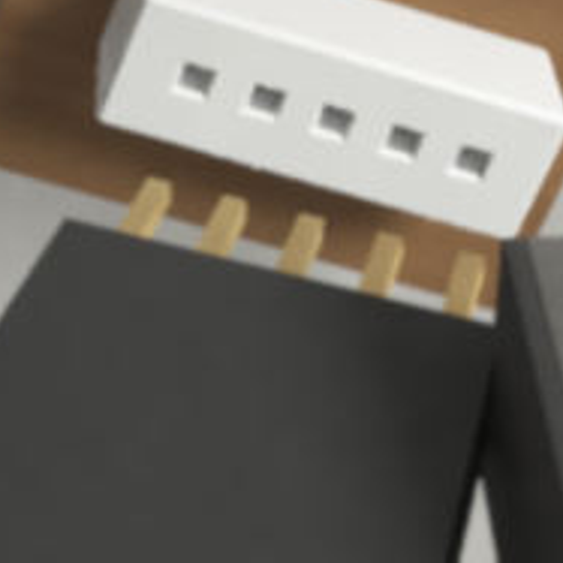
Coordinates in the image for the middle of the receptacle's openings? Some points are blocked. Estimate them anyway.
(333, 122)

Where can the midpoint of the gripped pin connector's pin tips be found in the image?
(310, 226)

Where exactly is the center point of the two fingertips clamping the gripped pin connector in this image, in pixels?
(201, 352)

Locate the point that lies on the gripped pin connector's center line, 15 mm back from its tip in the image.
(242, 384)

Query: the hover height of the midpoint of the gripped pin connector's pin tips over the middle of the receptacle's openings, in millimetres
10.4

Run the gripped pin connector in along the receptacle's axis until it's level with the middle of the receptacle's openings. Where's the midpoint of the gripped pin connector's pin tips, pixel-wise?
(300, 119)

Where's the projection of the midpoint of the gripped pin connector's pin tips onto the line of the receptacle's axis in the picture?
(346, 230)

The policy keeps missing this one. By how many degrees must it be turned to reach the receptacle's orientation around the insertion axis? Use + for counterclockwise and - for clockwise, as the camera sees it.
-18°

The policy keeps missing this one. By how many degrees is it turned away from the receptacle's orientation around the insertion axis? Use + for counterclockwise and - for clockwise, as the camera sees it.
18°

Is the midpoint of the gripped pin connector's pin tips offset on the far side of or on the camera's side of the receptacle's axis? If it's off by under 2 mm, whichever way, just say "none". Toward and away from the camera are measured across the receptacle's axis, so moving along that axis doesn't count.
none

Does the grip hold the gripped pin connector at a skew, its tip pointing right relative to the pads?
yes

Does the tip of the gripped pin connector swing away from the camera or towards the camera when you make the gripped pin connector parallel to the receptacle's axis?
towards

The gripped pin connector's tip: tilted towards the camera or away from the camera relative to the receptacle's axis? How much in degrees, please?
8° away

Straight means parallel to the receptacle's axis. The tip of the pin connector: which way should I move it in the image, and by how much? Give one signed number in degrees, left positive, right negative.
18°
